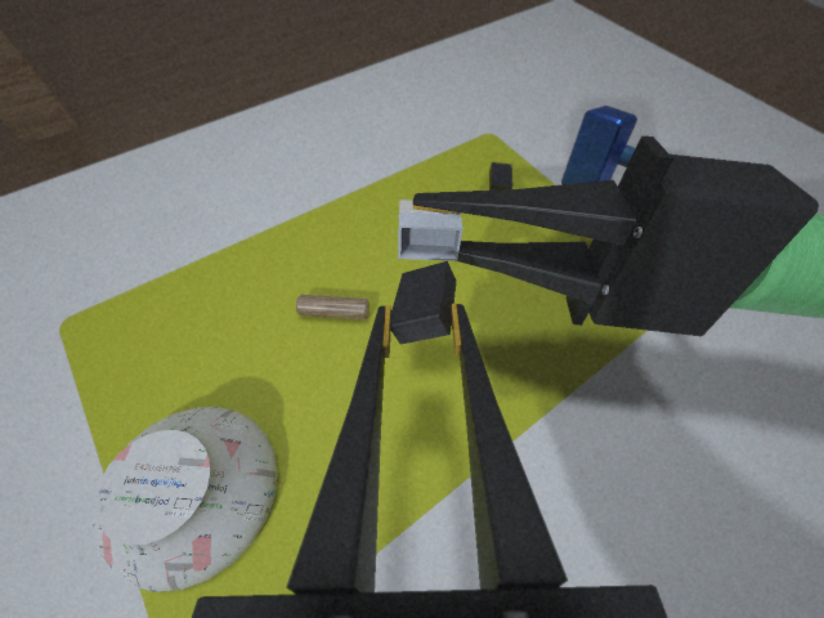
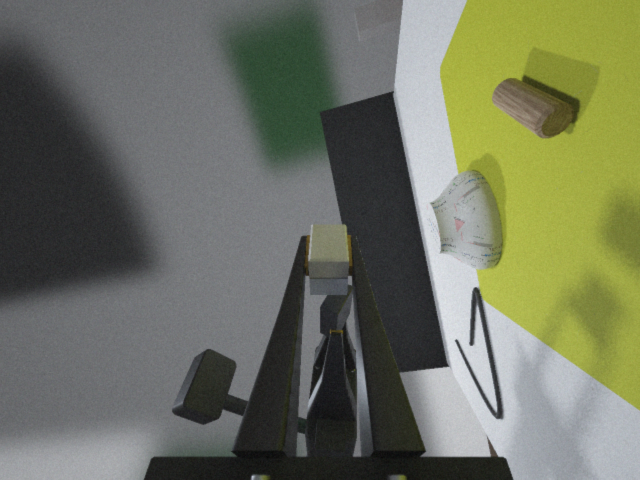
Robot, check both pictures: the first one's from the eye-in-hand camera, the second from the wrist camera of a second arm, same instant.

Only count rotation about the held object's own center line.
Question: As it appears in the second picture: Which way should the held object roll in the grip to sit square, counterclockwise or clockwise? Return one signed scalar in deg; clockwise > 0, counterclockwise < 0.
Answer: -22.8
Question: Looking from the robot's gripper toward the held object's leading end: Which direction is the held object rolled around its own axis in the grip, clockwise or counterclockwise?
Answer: counterclockwise
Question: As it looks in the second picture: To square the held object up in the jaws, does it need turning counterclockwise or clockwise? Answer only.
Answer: counterclockwise
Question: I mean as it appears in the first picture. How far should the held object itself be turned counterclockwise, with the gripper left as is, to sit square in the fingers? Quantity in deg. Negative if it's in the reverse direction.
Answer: -22.8
